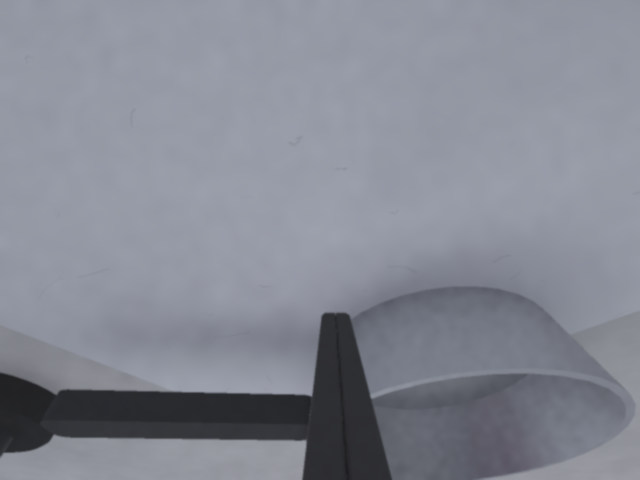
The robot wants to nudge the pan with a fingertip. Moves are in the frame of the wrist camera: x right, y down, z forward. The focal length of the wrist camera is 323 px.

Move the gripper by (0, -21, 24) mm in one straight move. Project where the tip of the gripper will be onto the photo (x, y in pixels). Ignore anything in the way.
(330, 253)

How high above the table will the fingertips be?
7 mm

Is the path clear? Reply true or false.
true
